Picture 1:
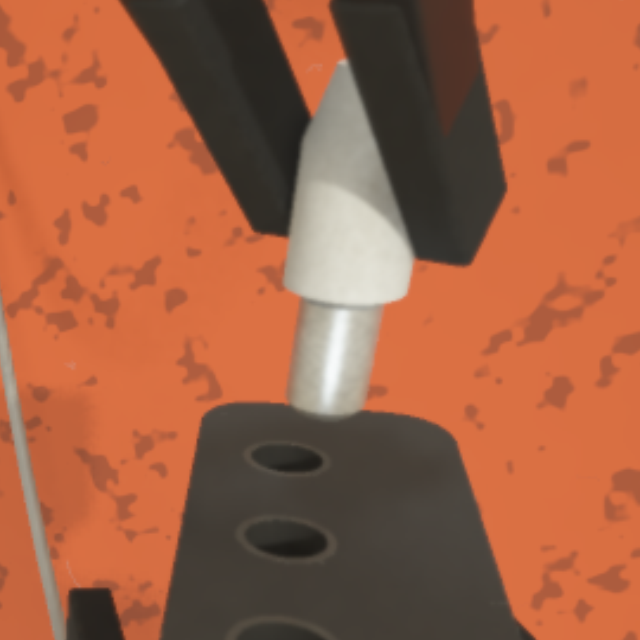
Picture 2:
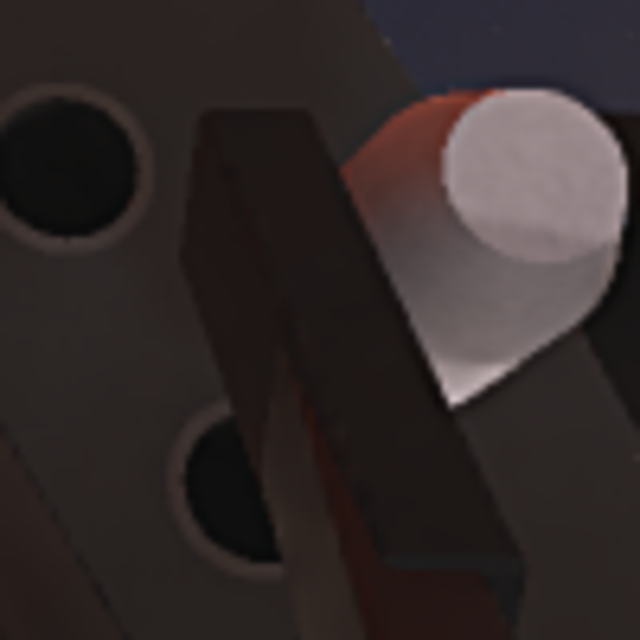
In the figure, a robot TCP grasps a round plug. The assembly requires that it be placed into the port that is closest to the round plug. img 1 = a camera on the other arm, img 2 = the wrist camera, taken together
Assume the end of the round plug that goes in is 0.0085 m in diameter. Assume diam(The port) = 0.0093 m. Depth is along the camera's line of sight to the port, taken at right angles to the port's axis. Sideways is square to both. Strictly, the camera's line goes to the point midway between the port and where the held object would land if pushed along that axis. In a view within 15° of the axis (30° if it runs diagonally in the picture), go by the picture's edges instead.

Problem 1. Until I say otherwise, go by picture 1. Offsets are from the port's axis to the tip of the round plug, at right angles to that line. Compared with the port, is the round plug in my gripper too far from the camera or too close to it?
It's too far from the camera.
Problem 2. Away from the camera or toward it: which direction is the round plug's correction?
Toward the camera.
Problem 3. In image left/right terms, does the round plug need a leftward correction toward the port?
Yes
